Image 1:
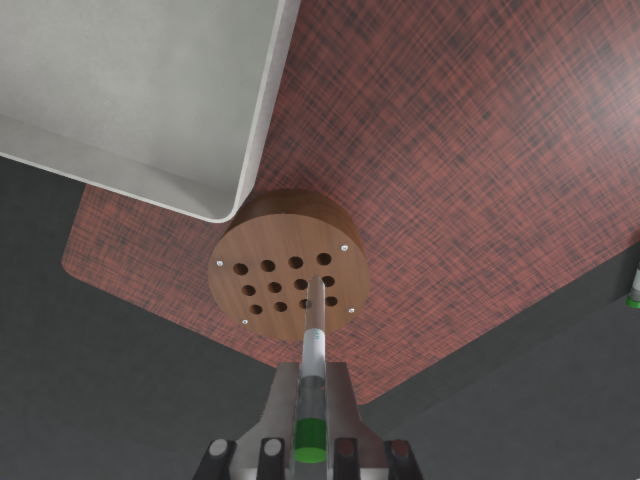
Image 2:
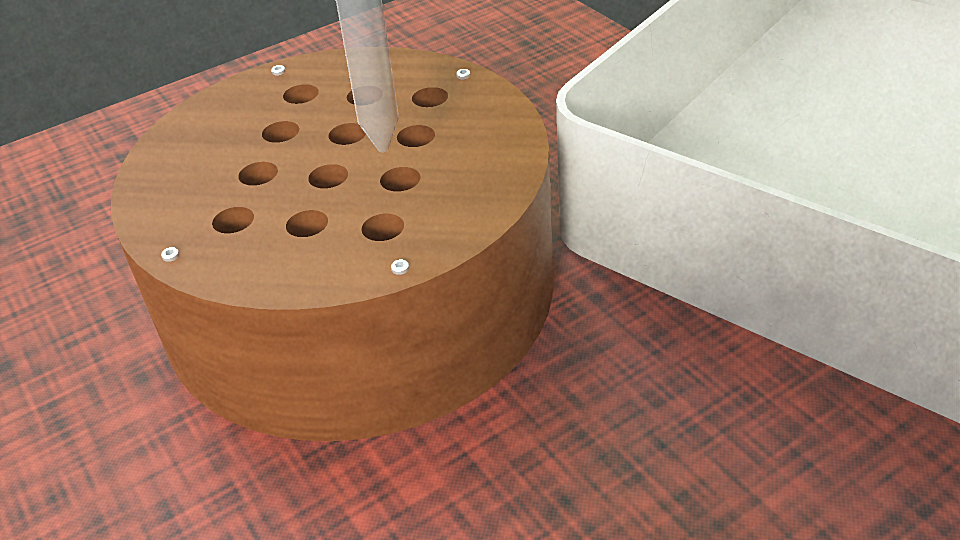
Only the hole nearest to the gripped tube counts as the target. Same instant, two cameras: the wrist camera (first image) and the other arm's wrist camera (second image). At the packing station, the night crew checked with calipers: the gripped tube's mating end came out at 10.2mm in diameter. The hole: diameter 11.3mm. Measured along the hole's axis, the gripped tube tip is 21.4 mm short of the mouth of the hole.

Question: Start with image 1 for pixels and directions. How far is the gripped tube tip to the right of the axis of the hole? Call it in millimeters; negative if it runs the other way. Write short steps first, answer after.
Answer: Leading end at [316, 276], hole at [323, 259]
Gap along the axis ≈ 21.4 mm
Pushed straight in, it lands at [316, 257]
Its miss has a component of 7.1 px left
Scale that way ≈ 1.38 px/mm
Offset = 7.1 / 1.38 = 5.1 mm
So: -5.1
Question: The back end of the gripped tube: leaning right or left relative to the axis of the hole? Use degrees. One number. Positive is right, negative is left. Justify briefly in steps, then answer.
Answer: Leading end at [316, 276]
50 mm back along its center line: [314, 340]
If it were straight, that would be at [315, 340]
The difference has a component of 1.3 px left
At about 2.07 px/mm, that's 1.3 / 2.07 = 0.6 mm
Its back end leans asin(0.6 / 50) = 1° that way, so its leading end points right
So: -1
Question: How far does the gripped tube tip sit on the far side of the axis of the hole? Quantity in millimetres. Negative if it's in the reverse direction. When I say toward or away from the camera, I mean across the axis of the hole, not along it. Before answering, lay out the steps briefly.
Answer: Image 1: leading end at [316, 276], hole at [323, 259]
Image 2: leading end at [383, 149], hole at [382, 227]
Let g be the gap along the axis, d the offset away from image 1's camera, and s the offset to the right in image 1
s ≈ -5.2 mm
In image 1 it looks 10.8 mm out along the axis: 0.56 g + 0.83 d + 0.02 s = 10.8
In image 2 it looks 3.6 mm across the axis (right is positive): -0.88 d - 0.47 s = 3.6
Solving: g = 21.4 mm, d = -1.3 mm
So: -1.3
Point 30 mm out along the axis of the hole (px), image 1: [324, 286]
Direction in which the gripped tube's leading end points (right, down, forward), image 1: [0.01, -0.52, 0.85]
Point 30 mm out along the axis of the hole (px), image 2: [365, 131]
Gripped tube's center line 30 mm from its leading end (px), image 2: [365, 41]
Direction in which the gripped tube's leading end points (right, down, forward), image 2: [0.07, 0.75, 0.66]
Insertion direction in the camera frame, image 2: [0.07, 0.74, 0.67]
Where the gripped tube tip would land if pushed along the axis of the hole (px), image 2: [394, 215]
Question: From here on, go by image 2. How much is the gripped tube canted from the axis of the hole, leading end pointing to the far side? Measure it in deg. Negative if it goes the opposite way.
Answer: -1
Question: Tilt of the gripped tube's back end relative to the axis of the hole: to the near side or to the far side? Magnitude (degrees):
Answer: Far side, 1°
